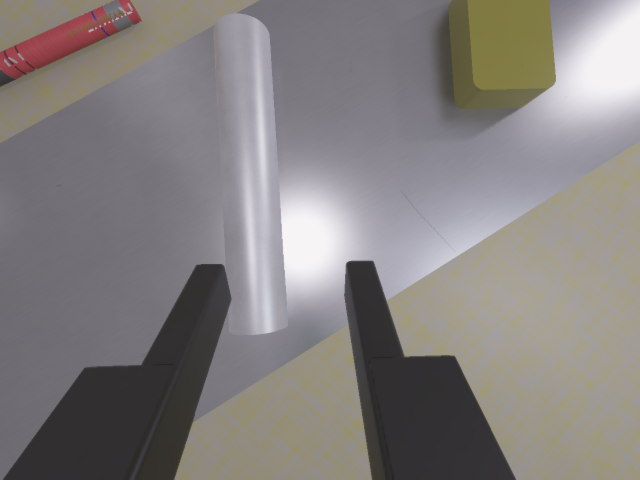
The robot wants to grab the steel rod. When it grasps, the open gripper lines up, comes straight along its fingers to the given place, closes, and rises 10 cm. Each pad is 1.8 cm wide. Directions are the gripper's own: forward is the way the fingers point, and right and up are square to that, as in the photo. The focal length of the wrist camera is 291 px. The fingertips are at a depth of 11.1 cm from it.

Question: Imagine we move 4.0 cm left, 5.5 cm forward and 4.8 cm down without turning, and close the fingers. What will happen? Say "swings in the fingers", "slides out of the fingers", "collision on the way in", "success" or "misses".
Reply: collision on the way in
